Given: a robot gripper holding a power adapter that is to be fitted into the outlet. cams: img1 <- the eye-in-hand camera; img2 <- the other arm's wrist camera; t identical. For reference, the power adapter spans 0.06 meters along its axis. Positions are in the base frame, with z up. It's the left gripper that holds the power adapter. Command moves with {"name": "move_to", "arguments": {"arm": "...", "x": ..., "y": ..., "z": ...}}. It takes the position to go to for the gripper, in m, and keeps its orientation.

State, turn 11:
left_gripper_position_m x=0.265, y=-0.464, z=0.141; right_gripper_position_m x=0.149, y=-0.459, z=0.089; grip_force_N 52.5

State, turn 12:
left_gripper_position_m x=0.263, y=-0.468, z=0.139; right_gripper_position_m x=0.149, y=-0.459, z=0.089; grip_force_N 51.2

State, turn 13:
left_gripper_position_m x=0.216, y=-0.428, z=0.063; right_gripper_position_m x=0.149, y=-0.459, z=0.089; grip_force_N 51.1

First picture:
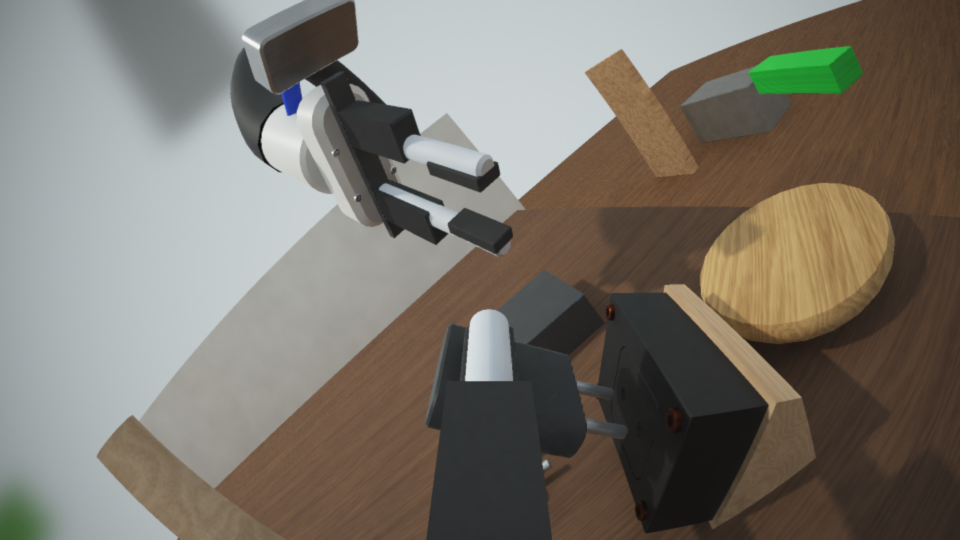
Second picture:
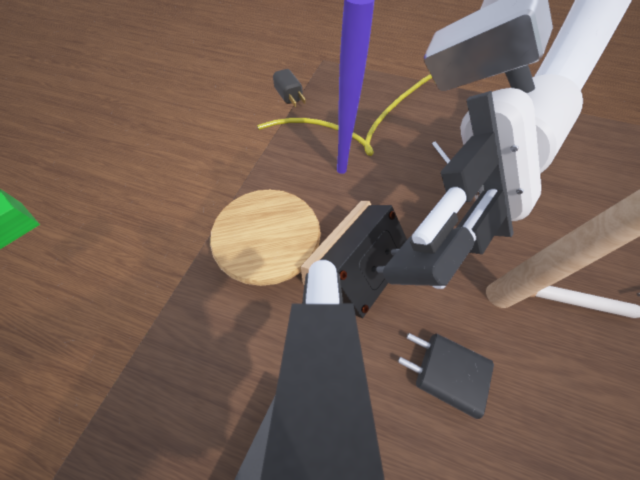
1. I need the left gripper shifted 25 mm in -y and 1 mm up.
{"name": "move_to", "arguments": {"arm": "left", "x": 0.216, "y": -0.453, "z": 0.064}}
